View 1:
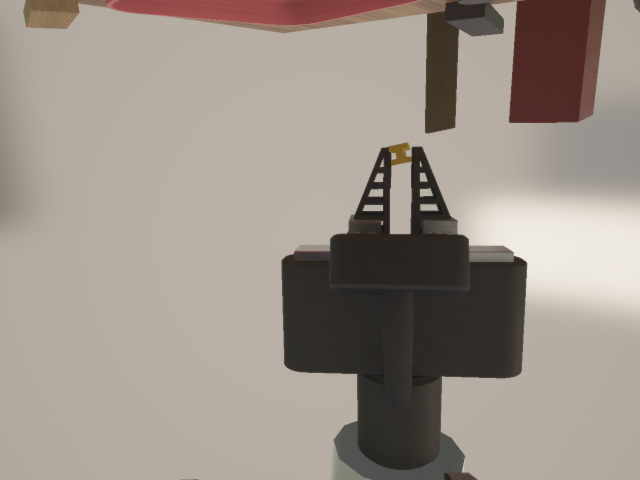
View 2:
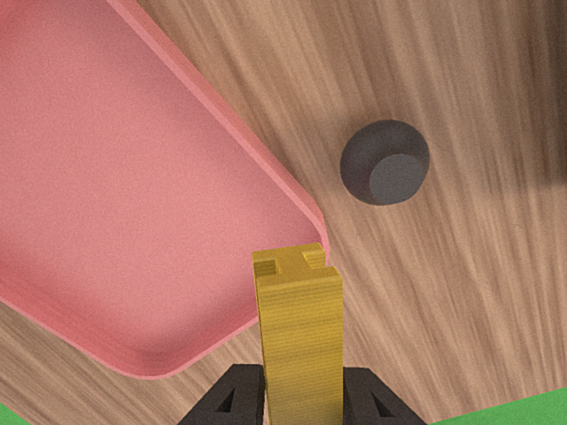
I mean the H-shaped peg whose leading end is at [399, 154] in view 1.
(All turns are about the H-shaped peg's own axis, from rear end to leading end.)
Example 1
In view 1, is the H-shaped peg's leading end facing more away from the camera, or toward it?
toward

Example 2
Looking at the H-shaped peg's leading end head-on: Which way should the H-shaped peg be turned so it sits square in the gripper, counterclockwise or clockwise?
clockwise

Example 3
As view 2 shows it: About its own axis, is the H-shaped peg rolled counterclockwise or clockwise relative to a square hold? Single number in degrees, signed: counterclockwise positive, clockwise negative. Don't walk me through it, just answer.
11

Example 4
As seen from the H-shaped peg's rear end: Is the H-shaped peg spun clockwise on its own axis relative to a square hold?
yes
